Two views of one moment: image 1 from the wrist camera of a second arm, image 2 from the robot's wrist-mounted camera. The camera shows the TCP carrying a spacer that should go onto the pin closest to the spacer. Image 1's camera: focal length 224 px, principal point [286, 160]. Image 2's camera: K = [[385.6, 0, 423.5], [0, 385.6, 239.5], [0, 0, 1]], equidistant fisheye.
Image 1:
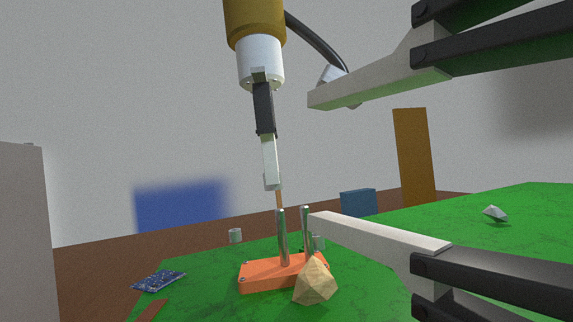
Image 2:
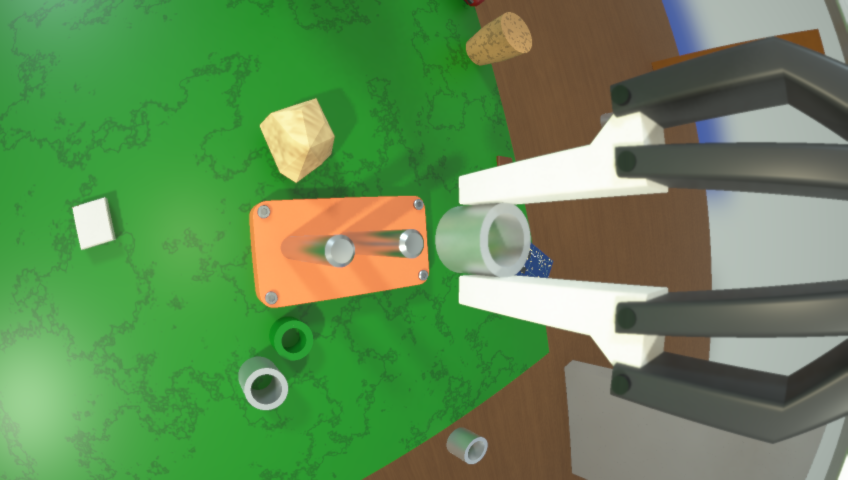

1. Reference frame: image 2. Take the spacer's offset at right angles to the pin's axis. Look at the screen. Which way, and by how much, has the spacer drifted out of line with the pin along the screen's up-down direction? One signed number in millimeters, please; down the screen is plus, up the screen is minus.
-1.7 mm
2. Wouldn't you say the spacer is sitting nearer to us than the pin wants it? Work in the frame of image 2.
No
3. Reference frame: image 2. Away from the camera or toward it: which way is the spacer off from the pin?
away
